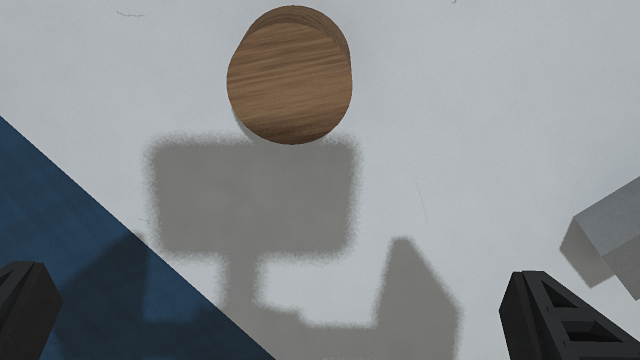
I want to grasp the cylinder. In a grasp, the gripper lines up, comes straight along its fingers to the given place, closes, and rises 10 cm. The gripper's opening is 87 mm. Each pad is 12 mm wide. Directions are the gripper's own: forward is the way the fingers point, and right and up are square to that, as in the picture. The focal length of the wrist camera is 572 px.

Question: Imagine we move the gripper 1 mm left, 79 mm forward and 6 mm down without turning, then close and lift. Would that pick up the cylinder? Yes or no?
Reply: Yes

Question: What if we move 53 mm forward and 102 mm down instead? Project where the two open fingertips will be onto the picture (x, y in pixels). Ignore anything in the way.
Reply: [190, 334] and [417, 339]

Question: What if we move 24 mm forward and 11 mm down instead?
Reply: [107, 229] and [472, 235]

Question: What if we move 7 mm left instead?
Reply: [16, 281] and [465, 289]
